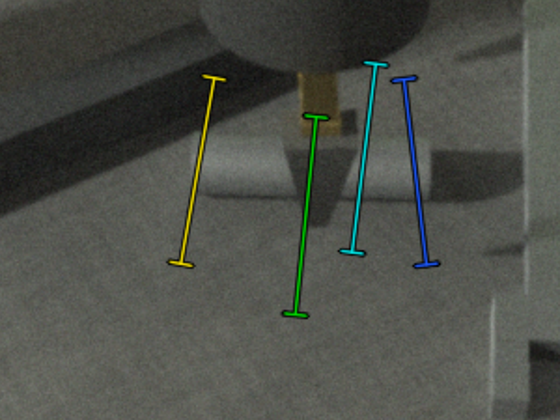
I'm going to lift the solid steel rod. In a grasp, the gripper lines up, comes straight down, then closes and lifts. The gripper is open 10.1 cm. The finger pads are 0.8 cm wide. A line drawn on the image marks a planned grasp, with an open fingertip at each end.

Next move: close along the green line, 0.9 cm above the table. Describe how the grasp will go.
It's held firmly, and lifts cleanly.
